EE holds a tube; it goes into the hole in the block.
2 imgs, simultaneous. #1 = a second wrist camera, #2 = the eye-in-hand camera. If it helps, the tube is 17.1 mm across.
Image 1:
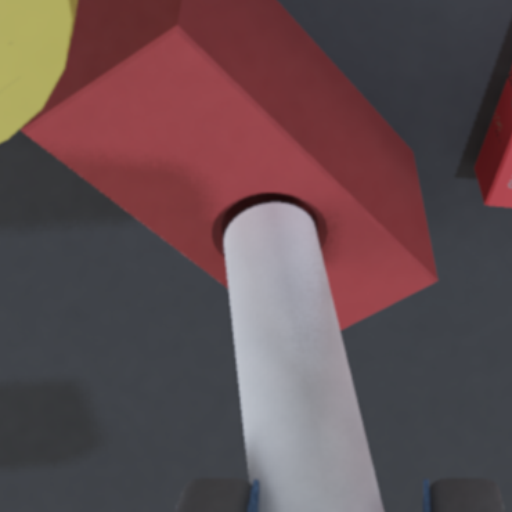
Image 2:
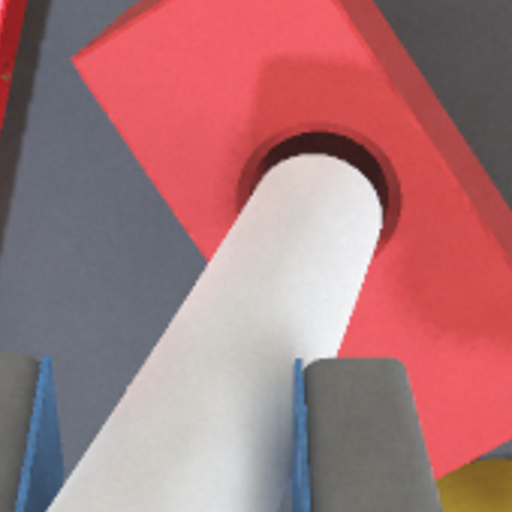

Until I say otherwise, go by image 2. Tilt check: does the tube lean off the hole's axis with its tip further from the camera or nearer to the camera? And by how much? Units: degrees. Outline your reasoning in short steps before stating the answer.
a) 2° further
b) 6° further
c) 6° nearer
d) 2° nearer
If it were straight, the tube would be seen about 19° from end-on
It's seen about 25° from end-on
Its back end leans 25 - 19 = 6° further from the camera, so its tip points nearer to the camera
Answer: c

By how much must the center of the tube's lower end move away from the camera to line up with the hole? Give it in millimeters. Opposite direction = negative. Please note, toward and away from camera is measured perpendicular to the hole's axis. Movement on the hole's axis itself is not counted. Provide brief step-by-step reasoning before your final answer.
Image 2: tip at [317, 212], hole at [318, 201]
Image 1: tip at [269, 234], hole at [270, 233]
Let g be the gap along the axis, d the offset away from image 2's camera, and s the offset to the right in image 2
s ≈ 0.1 mm
In image 2 it looks 1.5 mm out along the axis: 0.31 g + 0.95 d = 1.5
In image 1 it looks 0.2 mm out along the axis: 0.73 g - 0.69 d - 0.02 s = 0.2
Solving: g = 1.4 mm, d = 1.1 mm
Answer: -1.1

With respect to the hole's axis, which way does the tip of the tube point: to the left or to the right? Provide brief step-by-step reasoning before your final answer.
Tip at [317, 212]
50 mm back along its center line: [224, 401]
If it were straight, that would be at [292, 375]
The difference has a component of 63.4 px to the left
At about 10.49 px/mm, that's 63.4 / 10.49 = 6.0 mm
Its back end leans asin(6.0 / 50) = 7° that way, so its tip points to the right
Answer: Right
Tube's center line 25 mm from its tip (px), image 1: [287, 337]
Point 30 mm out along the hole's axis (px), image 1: [268, 370]
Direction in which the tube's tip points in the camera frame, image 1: [-0.23, -0.54, 0.81]
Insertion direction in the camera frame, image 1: [-0.10, -0.61, 0.79]
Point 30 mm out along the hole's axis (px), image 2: [305, 284]
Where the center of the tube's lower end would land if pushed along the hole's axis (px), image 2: [318, 209]
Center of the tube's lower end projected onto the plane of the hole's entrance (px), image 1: [269, 229]
